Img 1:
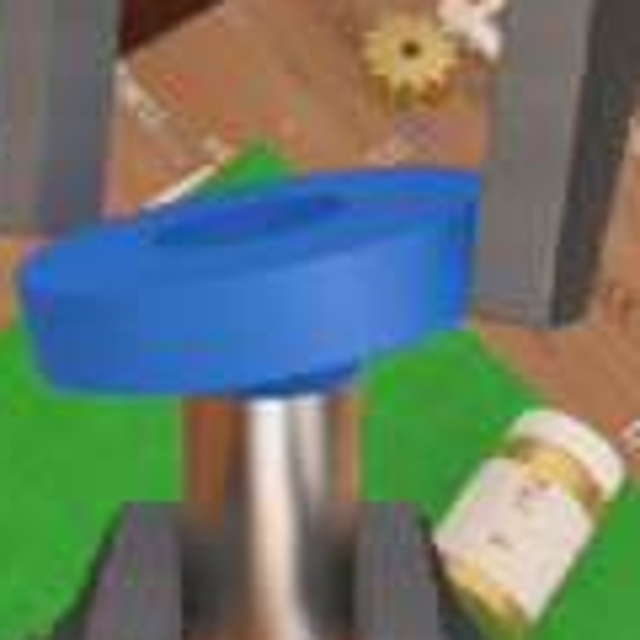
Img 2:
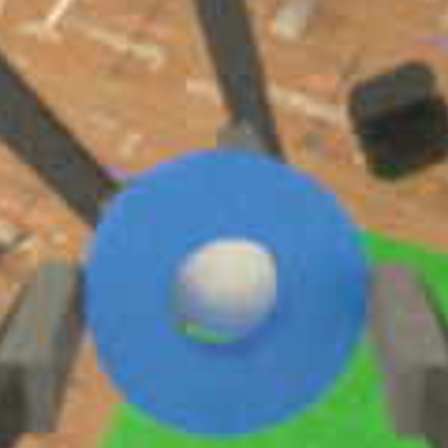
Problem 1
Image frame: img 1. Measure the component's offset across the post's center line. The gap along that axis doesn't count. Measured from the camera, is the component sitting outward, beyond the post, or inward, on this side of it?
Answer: Inward

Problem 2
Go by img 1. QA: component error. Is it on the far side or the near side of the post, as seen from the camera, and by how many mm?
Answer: Near side, 2 mm

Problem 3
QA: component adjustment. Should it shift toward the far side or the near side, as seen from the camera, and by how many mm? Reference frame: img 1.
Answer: Far side, 2 mm

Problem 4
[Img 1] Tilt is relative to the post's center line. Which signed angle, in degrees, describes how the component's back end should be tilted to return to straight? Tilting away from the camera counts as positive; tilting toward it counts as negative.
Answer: -5°

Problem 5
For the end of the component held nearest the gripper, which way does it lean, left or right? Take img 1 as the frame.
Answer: left
